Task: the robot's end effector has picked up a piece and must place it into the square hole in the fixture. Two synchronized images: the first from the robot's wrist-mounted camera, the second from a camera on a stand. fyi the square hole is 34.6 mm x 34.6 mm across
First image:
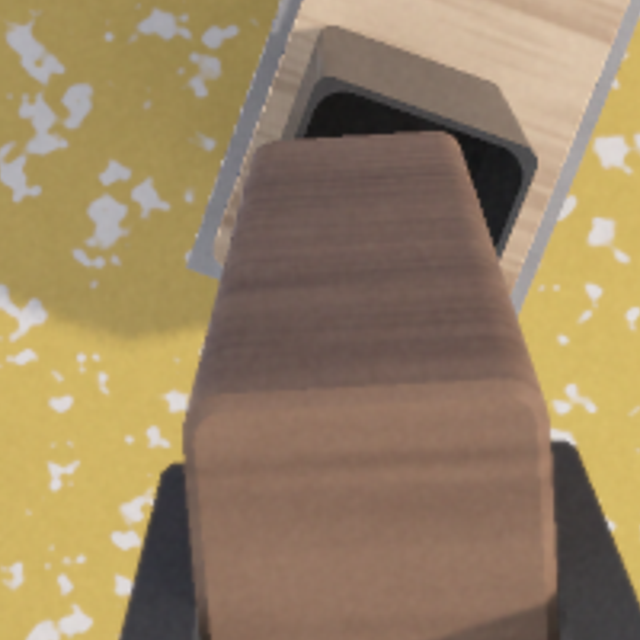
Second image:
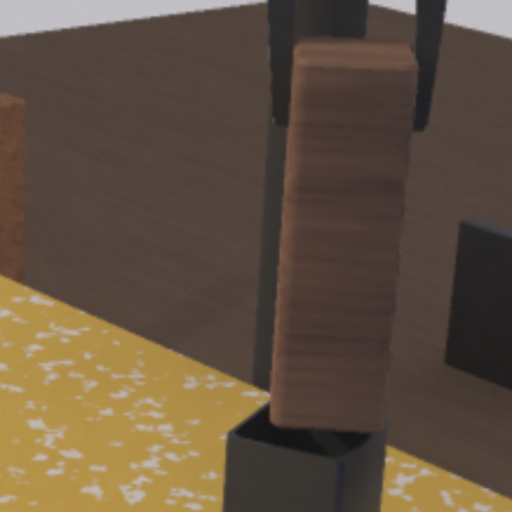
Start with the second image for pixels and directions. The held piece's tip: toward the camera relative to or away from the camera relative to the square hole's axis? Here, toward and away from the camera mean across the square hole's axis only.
Away
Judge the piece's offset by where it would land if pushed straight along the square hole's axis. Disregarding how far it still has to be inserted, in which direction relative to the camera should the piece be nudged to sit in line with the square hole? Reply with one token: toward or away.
toward
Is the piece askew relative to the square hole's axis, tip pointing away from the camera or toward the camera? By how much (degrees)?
0 degrees
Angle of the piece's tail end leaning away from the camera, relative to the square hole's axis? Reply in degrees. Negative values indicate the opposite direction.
0
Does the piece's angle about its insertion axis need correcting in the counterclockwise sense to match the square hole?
No.
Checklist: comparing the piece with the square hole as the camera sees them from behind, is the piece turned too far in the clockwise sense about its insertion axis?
No
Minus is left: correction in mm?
-4.6 mm
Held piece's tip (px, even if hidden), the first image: (360, 235)
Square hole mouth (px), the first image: (389, 220)
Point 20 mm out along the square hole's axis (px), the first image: (393, 259)
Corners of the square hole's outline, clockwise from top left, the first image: (324, 82), (532, 157), (453, 355), (249, 282)
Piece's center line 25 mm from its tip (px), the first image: (362, 287)
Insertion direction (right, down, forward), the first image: [0.03, -0.16, 0.99]
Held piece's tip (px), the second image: (326, 411)
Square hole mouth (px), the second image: (308, 427)
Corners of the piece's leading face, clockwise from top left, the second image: (274, 390), (375, 395), (380, 433), (274, 427)
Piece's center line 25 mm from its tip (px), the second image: (332, 327)
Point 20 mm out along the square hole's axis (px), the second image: (313, 361)
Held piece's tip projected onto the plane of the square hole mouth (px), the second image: (324, 427)
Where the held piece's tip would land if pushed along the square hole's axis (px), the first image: (360, 226)
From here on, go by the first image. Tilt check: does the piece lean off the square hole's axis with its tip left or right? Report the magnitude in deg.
0 degrees
